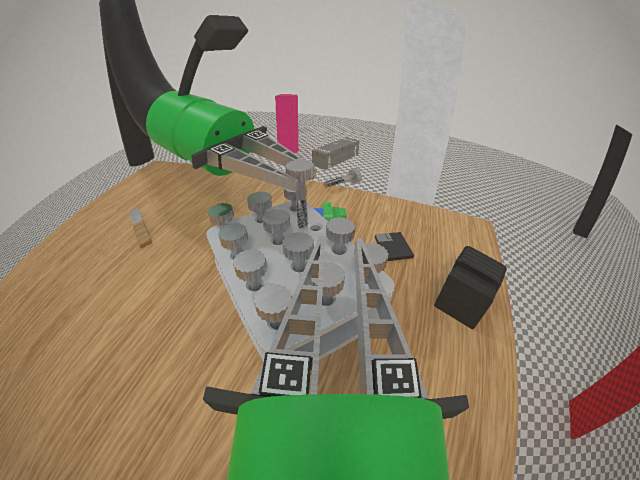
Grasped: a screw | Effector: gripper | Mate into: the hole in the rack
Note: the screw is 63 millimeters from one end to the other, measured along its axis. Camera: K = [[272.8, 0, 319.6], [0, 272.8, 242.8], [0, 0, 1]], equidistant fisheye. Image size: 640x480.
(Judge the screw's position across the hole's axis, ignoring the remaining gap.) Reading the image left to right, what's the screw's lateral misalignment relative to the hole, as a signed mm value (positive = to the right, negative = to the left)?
-12.1 mm
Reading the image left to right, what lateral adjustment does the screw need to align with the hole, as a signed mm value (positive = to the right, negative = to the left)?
+12.1 mm
